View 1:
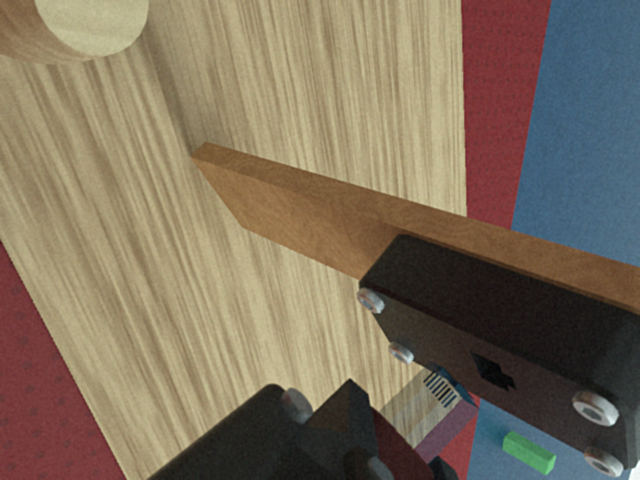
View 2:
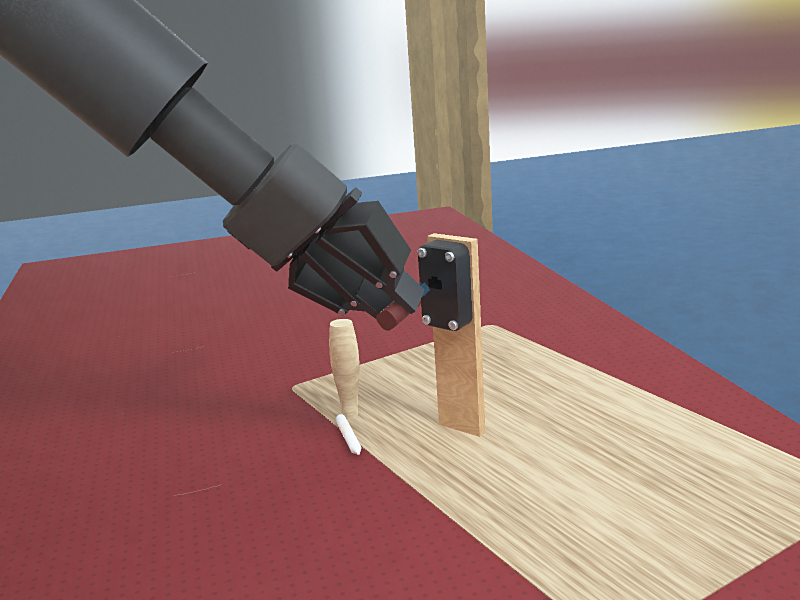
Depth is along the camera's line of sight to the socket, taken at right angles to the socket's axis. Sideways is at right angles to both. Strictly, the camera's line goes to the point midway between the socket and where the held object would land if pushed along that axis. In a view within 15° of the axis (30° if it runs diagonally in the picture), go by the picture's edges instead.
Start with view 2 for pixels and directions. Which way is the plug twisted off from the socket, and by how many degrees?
Counterclockwise, 35°
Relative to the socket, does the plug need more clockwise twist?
Yes.
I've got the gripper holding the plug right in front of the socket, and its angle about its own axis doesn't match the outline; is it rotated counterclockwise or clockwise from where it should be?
It's rotated 35° counterclockwise from where it should be.
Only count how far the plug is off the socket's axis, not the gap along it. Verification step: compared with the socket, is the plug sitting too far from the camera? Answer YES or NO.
YES
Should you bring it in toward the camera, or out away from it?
In toward the camera
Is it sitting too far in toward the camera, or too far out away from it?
Too far out away from it
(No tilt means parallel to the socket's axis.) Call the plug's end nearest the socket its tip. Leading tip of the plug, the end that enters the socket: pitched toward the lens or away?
Toward the lens
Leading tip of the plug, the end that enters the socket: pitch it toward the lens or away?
Away
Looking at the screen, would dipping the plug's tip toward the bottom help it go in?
Yes
